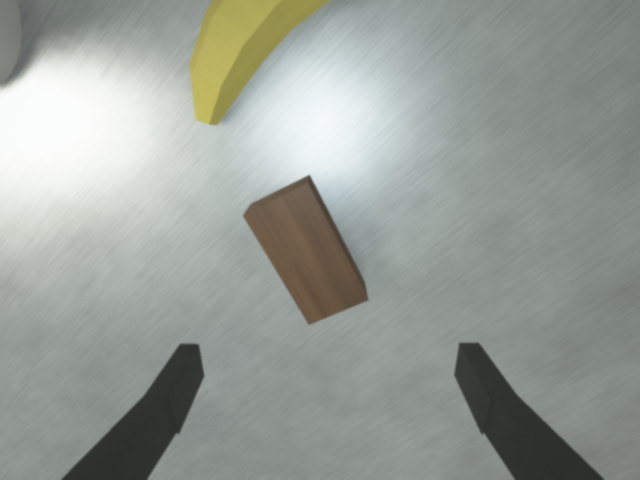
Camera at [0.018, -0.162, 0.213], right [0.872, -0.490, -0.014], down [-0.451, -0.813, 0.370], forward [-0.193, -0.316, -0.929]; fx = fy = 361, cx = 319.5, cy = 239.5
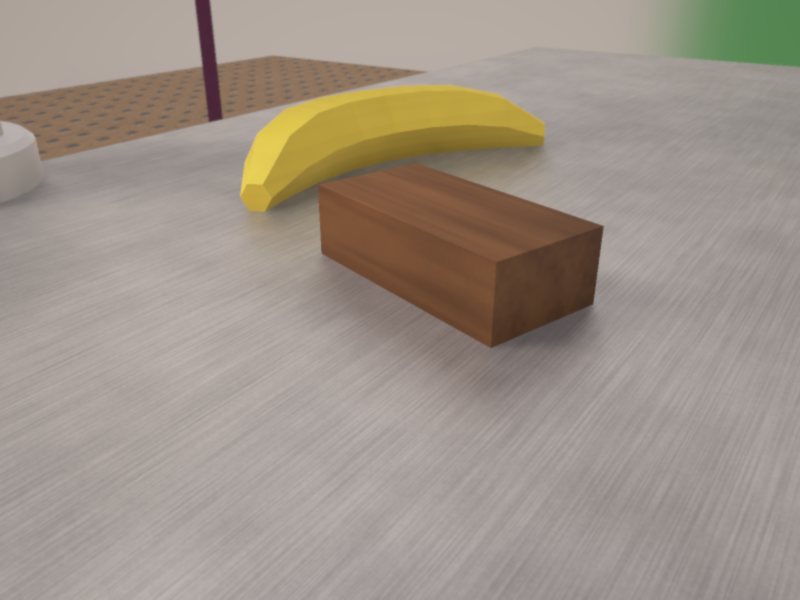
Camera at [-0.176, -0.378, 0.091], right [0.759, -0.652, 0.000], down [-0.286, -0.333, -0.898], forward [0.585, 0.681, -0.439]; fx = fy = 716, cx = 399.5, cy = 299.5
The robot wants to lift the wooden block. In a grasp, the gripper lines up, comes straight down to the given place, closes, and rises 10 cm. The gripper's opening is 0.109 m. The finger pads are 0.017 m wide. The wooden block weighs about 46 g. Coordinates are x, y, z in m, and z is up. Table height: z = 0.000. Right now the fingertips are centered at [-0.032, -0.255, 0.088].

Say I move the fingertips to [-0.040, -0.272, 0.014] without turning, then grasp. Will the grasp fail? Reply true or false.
true
